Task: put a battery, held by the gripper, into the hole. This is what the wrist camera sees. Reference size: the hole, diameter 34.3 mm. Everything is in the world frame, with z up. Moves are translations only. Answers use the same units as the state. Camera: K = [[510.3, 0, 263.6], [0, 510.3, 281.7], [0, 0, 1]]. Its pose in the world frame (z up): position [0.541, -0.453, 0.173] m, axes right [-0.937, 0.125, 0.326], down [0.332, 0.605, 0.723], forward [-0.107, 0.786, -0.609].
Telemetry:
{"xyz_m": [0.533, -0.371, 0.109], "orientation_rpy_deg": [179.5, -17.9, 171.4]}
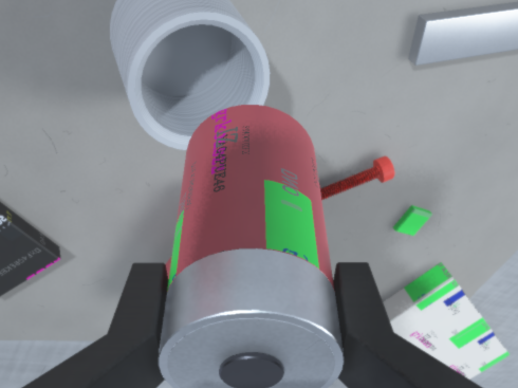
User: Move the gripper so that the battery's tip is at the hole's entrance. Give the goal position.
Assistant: [0.536, -0.375, 0.075]
